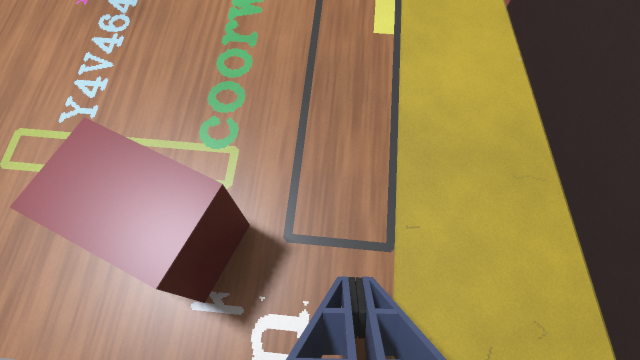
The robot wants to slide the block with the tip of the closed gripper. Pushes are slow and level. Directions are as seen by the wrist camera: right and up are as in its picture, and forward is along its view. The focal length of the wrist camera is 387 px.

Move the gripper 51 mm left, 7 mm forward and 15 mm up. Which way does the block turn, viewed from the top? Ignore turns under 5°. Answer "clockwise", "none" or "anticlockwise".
none

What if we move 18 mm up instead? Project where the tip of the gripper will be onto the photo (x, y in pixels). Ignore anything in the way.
(354, 236)

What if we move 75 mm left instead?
(140, 289)

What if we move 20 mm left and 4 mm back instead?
(296, 293)
